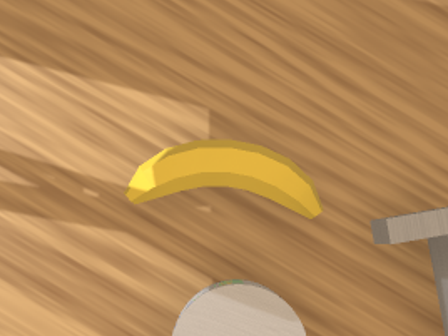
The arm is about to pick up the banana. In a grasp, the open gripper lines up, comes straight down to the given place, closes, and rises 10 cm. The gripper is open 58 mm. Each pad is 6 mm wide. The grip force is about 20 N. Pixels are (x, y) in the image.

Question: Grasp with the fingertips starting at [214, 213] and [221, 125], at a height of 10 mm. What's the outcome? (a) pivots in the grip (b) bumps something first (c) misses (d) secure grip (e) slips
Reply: d
